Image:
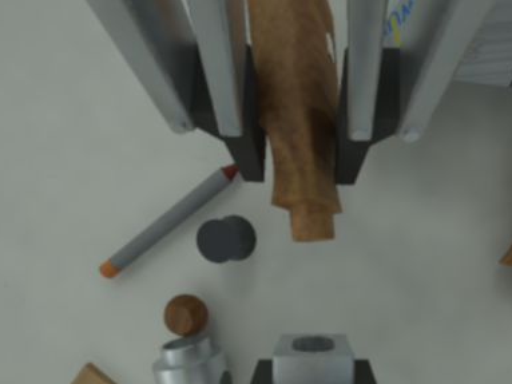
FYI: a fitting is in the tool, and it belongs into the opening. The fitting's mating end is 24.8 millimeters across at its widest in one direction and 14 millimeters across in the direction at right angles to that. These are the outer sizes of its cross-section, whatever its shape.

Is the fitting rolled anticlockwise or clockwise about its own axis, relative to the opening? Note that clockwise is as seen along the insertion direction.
Clockwise
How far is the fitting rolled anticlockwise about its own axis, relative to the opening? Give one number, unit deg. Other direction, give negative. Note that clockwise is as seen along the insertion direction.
-14
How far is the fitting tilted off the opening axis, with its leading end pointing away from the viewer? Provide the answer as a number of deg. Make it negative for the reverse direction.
0
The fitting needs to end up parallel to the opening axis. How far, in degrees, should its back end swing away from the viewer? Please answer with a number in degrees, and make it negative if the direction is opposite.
0
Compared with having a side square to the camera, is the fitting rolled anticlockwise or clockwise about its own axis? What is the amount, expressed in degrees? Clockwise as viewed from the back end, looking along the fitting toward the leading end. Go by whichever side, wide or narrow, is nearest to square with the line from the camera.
14 degrees clockwise
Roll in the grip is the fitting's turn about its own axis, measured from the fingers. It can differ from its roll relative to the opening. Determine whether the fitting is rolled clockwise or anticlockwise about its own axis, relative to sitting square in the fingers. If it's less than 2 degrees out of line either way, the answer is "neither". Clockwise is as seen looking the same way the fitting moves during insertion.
Clockwise
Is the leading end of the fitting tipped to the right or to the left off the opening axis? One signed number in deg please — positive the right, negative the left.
5
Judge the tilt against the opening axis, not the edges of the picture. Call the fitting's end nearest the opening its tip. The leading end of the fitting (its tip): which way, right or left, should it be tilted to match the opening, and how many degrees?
Left, 5°
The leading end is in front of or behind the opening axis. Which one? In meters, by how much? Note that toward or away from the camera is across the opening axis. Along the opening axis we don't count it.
Hard to tell from this view: probably between 0.0120 m in front and 0.0010 m in front. A closer look or another angle would help.
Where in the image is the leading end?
[314, 240]
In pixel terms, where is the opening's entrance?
[313, 343]
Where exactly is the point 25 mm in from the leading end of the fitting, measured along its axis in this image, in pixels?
[308, 173]
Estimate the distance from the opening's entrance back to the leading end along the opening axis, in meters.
0.0419
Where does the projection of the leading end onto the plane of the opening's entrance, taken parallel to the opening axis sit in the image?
[314, 347]
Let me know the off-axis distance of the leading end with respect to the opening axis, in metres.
0.0061
